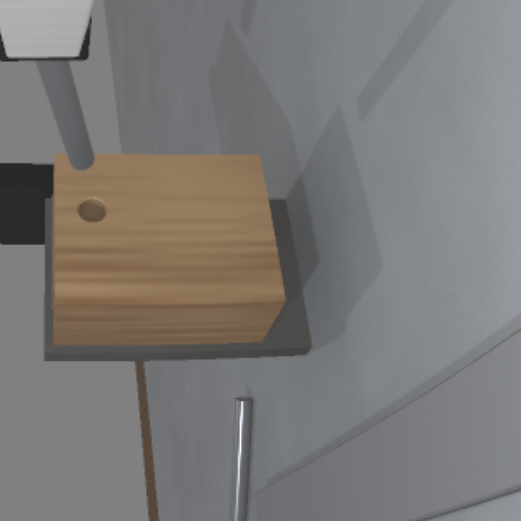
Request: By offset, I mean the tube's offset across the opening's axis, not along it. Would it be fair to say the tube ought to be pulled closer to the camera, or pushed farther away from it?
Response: pulled
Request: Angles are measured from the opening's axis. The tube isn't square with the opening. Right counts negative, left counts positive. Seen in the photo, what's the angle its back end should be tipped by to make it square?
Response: -9°
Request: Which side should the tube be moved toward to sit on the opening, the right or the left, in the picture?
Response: right
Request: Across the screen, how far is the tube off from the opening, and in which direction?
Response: 4.4 mm to the left
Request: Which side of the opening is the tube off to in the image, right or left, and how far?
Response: Left, 4.4 mm
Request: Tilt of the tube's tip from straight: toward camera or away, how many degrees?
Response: Away, 14°
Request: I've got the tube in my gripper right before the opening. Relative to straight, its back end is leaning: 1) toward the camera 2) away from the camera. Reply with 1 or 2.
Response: 1
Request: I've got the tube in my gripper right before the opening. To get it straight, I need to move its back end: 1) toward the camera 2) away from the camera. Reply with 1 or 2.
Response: 2
